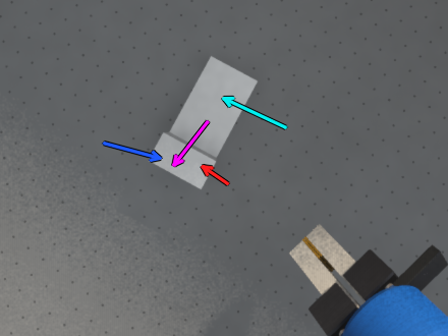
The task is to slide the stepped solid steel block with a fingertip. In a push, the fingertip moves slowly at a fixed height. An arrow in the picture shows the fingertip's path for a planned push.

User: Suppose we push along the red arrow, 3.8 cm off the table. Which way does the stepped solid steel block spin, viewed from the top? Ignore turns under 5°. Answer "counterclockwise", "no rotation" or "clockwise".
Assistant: clockwise

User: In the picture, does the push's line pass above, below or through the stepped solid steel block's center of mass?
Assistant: Below it

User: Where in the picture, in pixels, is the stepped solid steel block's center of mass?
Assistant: [197, 136]

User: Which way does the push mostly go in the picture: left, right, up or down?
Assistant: left

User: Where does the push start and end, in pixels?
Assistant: From [227, 183] to [202, 166]
